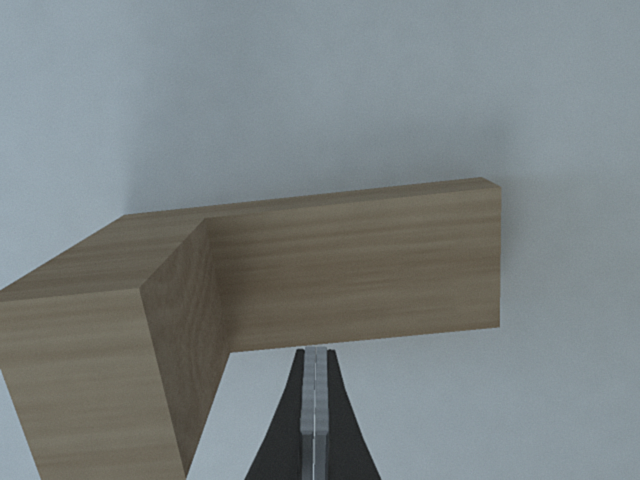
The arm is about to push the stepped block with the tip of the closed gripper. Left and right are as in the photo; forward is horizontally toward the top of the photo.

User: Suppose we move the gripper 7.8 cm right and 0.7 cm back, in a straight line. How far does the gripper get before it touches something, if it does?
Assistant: All the way
